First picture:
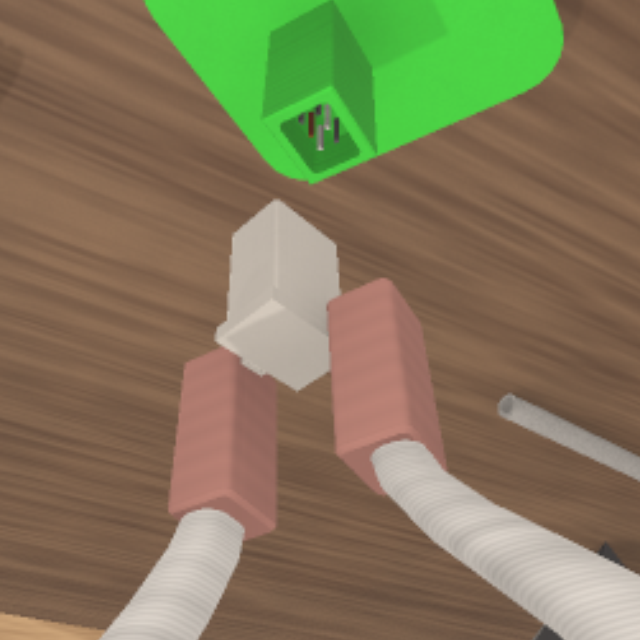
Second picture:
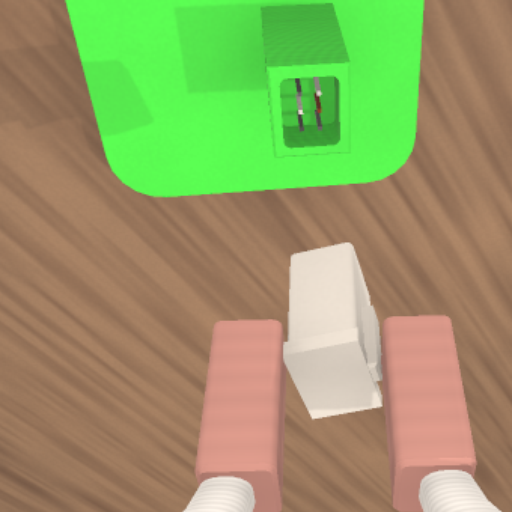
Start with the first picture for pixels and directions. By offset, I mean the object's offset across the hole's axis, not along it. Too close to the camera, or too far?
Too close.

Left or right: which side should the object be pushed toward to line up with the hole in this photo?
right

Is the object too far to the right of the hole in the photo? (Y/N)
N

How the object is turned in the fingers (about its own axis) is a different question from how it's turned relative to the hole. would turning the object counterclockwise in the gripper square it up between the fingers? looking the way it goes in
no

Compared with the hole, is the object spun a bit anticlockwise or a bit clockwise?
anticlockwise

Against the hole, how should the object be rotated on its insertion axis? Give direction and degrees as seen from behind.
Clockwise 14°

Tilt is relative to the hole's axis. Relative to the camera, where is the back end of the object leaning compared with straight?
Toward the camera

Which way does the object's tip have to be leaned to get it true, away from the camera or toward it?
Toward

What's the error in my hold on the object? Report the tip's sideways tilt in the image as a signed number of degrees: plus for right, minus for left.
-3°

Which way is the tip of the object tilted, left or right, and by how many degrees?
Left, 3 degrees
